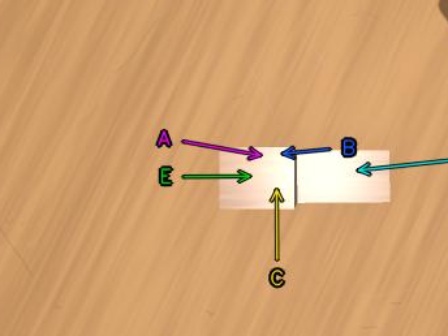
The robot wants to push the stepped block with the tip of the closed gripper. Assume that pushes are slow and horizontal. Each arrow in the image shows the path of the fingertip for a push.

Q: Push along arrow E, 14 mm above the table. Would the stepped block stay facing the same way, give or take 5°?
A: Yes
